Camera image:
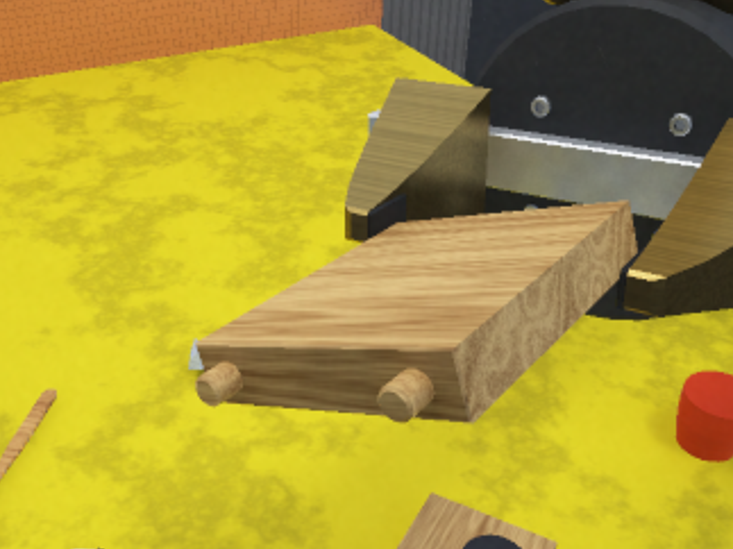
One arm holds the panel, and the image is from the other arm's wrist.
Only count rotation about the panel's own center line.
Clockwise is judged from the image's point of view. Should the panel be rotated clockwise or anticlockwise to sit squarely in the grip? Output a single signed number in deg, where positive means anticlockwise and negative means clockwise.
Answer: -16

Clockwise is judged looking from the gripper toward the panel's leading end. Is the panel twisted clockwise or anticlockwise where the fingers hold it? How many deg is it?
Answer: clockwise, 16°

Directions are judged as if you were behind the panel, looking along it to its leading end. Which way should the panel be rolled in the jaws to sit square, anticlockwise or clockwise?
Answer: anticlockwise
